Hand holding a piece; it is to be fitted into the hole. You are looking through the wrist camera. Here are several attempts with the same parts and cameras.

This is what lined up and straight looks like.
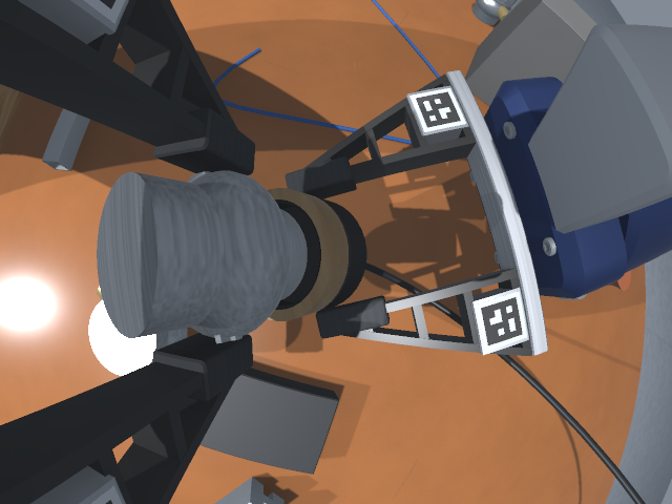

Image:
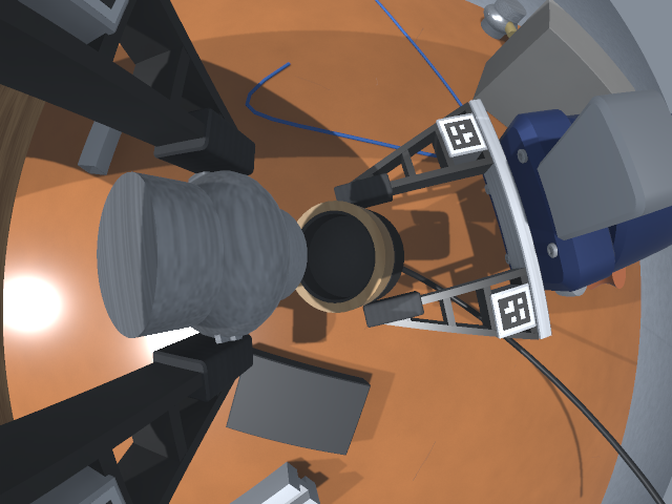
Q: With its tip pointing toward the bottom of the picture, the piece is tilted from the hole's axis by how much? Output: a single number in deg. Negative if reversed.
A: 0
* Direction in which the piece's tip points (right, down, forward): [0.46, 0.00, 0.89]
